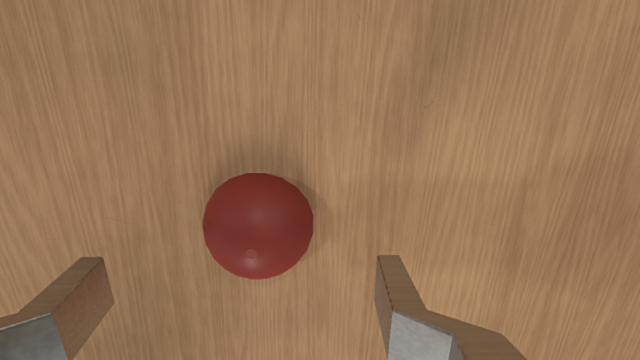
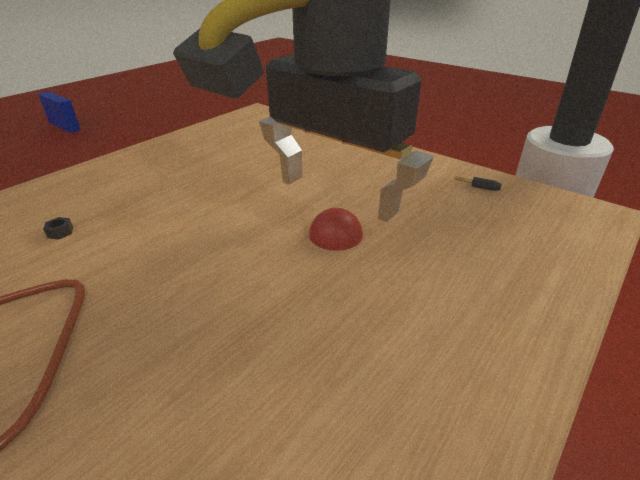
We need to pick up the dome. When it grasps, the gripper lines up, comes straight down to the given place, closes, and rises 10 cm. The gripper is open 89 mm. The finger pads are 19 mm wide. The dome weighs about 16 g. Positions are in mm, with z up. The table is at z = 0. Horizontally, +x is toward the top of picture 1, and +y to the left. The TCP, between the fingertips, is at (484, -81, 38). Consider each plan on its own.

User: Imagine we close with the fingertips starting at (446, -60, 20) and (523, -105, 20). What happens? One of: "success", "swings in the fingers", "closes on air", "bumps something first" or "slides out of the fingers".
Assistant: slides out of the fingers

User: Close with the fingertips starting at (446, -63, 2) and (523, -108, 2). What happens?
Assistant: It's held firmly, and lifts cleanly.

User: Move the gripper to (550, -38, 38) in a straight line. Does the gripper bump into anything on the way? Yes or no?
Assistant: No
